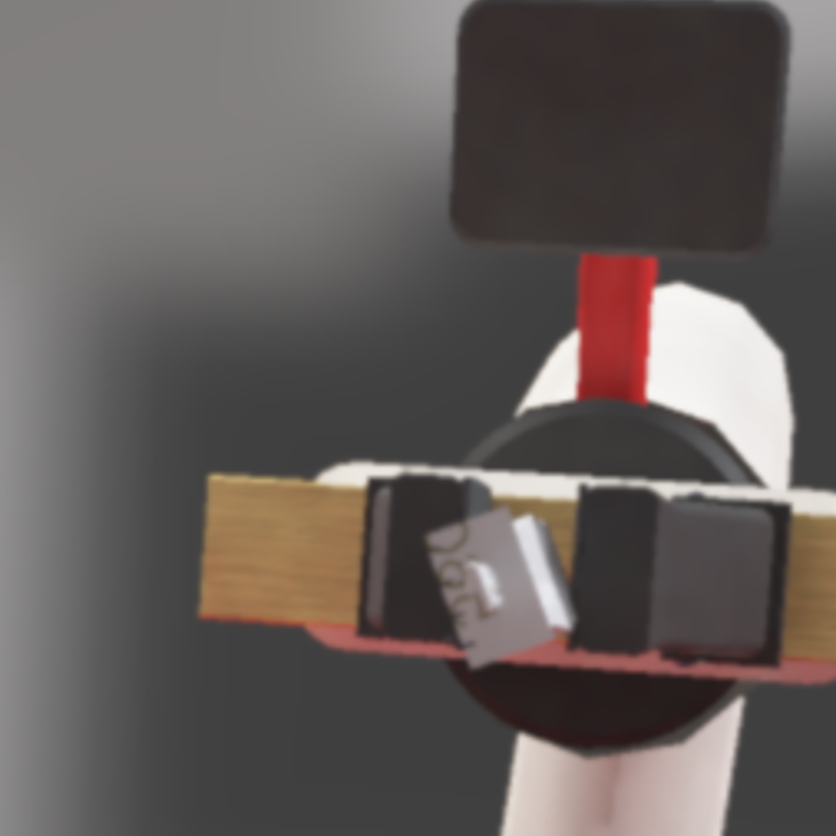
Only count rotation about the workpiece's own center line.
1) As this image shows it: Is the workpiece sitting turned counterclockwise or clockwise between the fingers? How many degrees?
24° counterclockwise
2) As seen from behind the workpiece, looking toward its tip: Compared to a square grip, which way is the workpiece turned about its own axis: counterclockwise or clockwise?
clockwise
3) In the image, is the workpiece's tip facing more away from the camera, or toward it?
toward
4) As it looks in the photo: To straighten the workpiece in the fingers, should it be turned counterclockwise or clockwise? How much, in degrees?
24° clockwise
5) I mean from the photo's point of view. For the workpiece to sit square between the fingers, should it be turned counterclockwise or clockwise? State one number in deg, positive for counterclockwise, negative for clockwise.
-24
